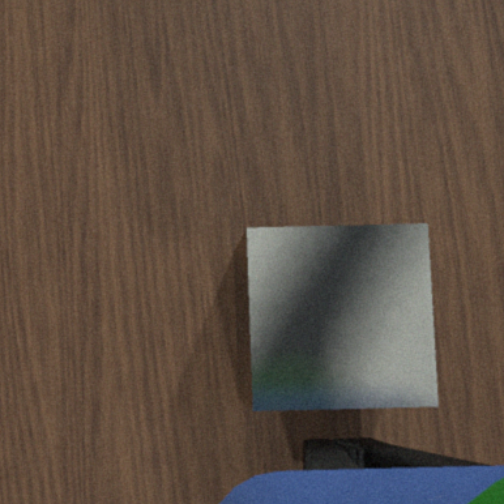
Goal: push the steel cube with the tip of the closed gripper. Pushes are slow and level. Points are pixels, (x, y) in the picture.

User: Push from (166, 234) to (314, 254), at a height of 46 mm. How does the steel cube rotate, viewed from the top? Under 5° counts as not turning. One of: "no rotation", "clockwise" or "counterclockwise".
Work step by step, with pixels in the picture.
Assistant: In the picture, it goes mostly right.
The center of mass is at (323, 319). Projected to the push's height, it's at (337, 316).
The push's line passes above the center of mass.
Pushing right, above the center of mass, turns it clockwise.
Answer: clockwise
